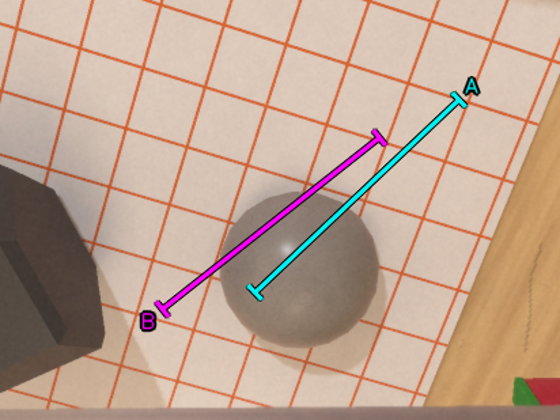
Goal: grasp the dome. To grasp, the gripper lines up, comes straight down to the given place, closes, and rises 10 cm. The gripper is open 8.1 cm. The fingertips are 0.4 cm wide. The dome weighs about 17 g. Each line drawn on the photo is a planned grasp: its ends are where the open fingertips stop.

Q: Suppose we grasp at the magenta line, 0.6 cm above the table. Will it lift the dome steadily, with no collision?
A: No
